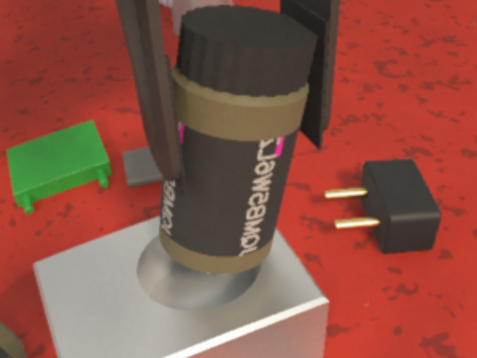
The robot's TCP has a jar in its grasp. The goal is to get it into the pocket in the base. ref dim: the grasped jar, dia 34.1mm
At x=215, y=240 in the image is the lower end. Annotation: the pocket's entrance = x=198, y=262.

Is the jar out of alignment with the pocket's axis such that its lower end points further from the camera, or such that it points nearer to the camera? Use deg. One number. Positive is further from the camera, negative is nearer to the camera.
-4
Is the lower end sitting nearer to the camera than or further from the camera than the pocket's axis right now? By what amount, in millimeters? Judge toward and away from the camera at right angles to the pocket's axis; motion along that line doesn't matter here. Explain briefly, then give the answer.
Lower end at x=215, y=240, pocket at x=198, y=262
Gap along the axis ≈ 6.1 mm
Pushed straight in, it lands at x=216, y=254
Its miss has a component of 4.8 px further from the camera
Scale that way ≈ 2.3 px/mm
Offset = 4.8 / 2.3 = 2.1 mm
Final answer: Further, 2.1 mm
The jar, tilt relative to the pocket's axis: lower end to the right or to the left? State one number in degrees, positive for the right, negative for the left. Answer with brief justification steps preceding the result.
Lower end at x=215, y=240
50 mm back along its center line: x=238, y=90
If it were straight, that would be at x=199, y=97
The difference has a component of 39.7 px to the right
At about 4.06 px/mm, that's 39.7 / 4.06 = 9.8 mm
Its upper end leans asin(9.8 / 50) = 11° that way, so its lower end points to the left
Final answer: -11
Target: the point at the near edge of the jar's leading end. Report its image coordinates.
x=220, y=274
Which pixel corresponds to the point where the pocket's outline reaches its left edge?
x=136, y=271
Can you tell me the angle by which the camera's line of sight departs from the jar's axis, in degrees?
51 degrees
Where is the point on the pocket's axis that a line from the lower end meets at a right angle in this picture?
x=196, y=248
